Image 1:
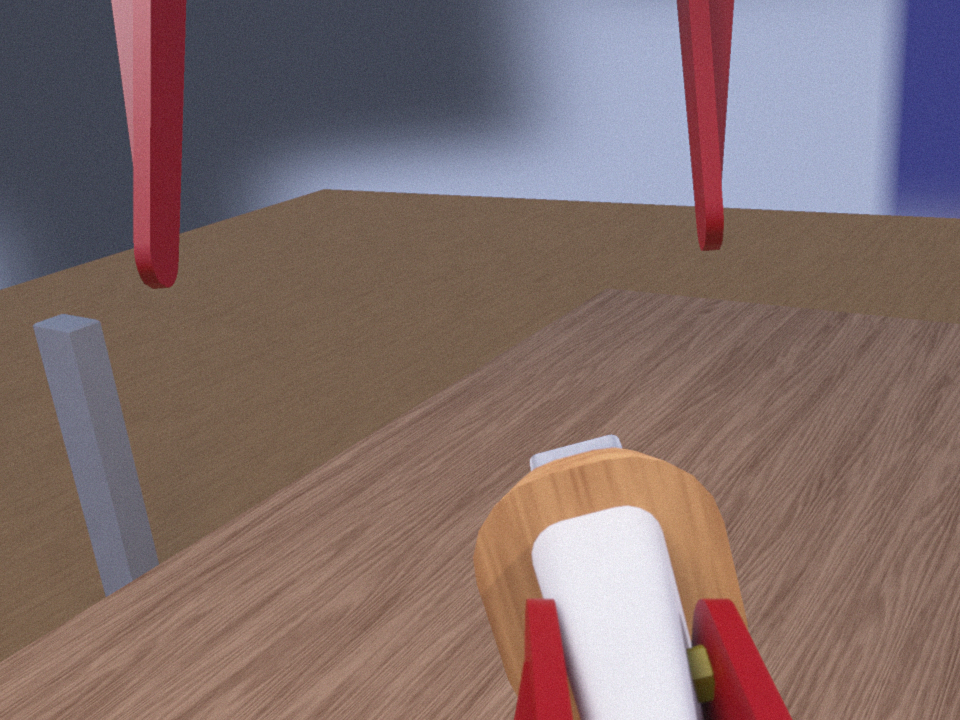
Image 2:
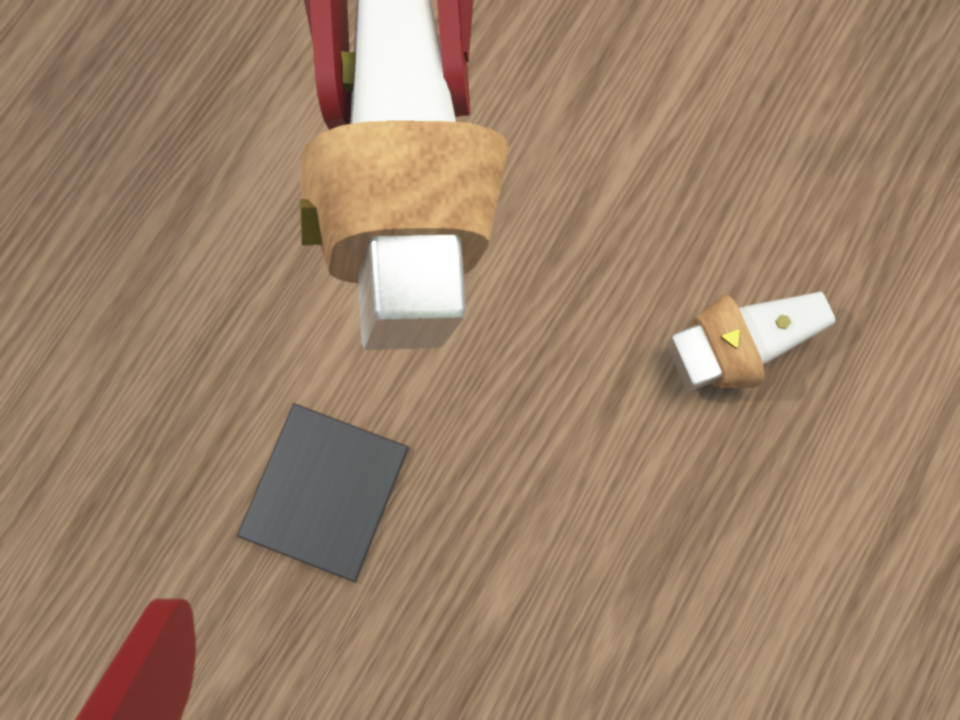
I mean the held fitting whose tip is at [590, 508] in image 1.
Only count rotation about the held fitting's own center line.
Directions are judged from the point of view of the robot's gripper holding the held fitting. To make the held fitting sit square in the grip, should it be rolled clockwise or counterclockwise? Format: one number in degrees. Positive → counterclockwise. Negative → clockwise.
-16.1
